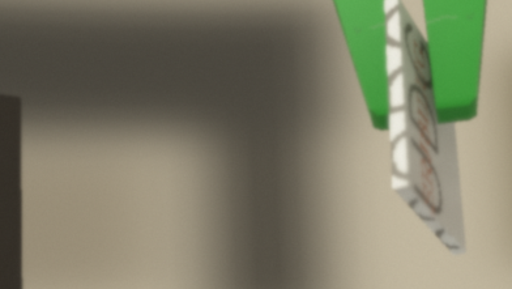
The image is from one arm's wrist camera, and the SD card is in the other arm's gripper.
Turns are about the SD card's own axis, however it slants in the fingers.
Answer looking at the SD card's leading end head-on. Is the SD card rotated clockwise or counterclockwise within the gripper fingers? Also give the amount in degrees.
Counterclockwise, 17.0°

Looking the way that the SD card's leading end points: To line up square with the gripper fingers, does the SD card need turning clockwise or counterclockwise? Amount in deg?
Counterclockwise, 17.0°
